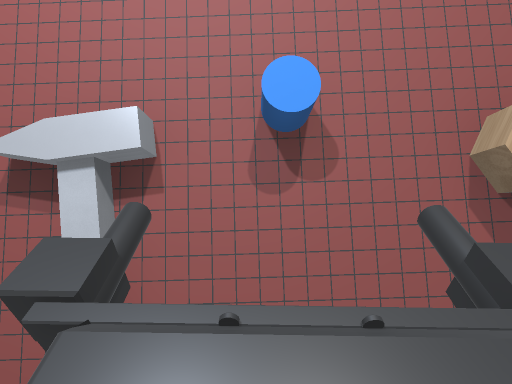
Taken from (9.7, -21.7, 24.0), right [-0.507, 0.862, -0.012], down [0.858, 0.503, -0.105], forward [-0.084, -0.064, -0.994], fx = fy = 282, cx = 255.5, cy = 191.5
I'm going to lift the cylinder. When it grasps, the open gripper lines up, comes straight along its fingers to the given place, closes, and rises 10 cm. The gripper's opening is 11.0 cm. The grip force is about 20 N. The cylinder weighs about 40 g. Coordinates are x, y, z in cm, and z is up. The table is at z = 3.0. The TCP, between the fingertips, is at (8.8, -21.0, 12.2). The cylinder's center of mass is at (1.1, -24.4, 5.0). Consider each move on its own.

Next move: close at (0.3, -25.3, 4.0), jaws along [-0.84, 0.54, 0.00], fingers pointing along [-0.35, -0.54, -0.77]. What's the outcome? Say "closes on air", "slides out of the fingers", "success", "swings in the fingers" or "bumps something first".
success

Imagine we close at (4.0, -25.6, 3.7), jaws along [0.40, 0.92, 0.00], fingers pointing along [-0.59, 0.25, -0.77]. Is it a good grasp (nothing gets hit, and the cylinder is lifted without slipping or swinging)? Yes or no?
No

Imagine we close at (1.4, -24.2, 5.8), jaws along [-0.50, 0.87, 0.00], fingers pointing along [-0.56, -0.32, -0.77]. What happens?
It's held firmly, and lifts cleanly.

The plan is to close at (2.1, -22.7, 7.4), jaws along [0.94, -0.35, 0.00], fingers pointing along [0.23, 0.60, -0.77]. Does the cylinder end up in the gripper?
No.

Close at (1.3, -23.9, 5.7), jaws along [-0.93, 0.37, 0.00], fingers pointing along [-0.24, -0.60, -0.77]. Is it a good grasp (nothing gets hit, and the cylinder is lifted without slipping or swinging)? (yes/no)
yes

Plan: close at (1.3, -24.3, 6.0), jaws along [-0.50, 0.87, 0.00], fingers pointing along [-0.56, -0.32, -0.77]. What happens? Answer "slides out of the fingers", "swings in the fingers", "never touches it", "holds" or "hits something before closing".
holds

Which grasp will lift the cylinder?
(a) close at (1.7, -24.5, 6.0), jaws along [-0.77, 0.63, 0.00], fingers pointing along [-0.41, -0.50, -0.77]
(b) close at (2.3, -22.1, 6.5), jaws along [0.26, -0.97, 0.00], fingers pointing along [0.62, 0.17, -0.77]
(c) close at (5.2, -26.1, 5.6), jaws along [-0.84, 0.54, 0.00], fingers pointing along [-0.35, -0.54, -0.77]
(a)

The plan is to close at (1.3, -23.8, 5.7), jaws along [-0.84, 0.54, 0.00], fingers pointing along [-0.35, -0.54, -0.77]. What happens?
It's held firmly, and lifts cleanly.
